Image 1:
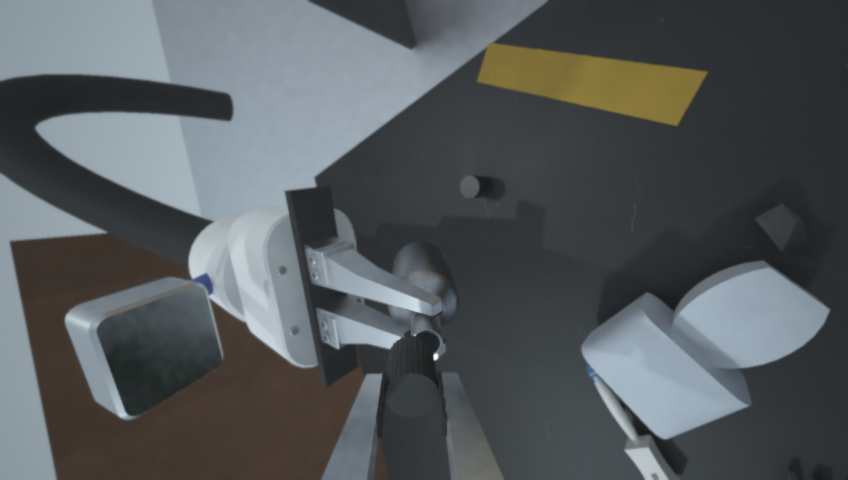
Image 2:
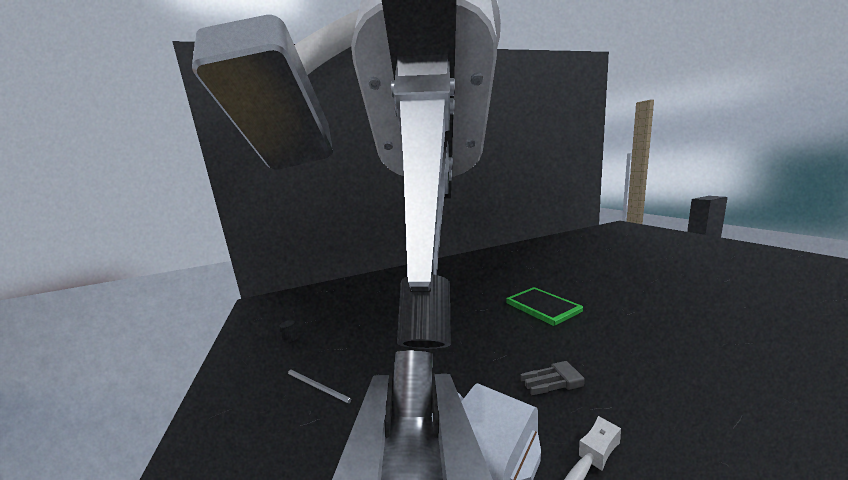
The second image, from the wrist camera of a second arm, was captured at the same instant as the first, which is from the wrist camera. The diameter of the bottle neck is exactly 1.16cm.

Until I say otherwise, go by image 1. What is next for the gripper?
Move the held cap 5.9 mm right and 3.2 mm towards the camera. Then guide it straight on.
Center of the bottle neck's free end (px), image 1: (427, 343)
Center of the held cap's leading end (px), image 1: (411, 354)
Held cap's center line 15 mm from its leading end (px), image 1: (411, 385)
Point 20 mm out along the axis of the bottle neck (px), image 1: (430, 383)
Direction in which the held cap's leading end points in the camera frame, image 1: [-0.05, -0.27, 0.96]
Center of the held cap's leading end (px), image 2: (423, 344)
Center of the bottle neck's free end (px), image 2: (413, 352)
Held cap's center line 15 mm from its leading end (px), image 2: (424, 295)
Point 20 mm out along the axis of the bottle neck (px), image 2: (416, 291)
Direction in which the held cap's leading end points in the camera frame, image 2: [-0.02, 0.88, -0.47]
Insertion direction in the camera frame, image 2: [-0.02, 0.88, -0.47]
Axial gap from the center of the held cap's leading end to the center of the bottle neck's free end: 1.7 mm
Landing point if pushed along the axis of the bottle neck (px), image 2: (423, 350)
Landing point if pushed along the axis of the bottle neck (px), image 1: (411, 352)
